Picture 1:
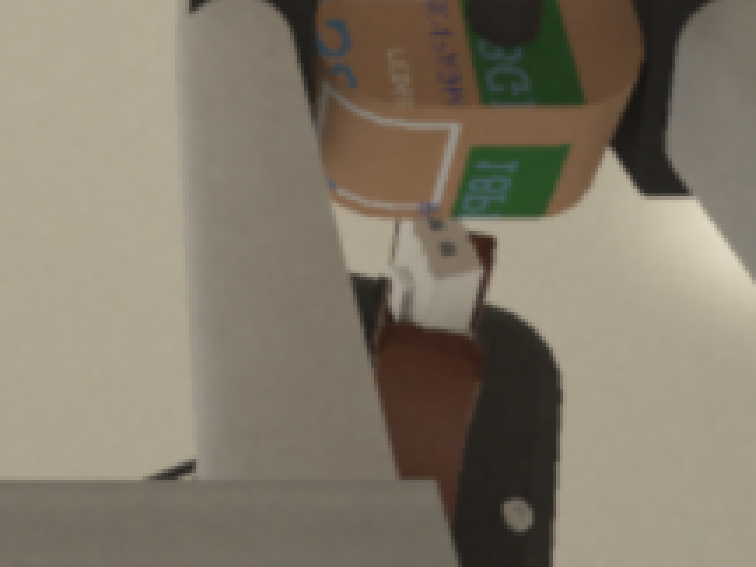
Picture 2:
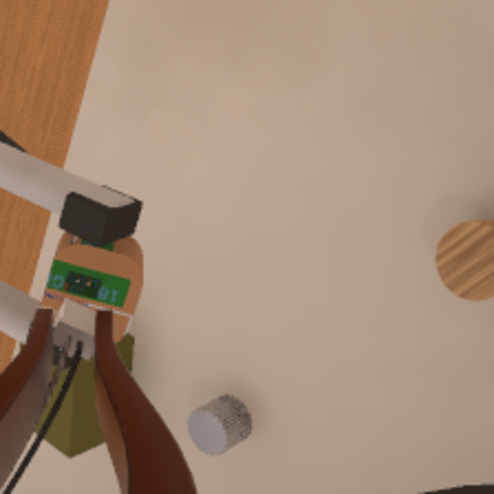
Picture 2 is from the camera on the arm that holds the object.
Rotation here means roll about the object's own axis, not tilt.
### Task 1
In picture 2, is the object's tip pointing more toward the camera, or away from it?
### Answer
Away
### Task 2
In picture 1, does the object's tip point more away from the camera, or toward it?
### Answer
Toward
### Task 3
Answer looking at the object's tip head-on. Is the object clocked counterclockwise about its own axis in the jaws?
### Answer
Yes
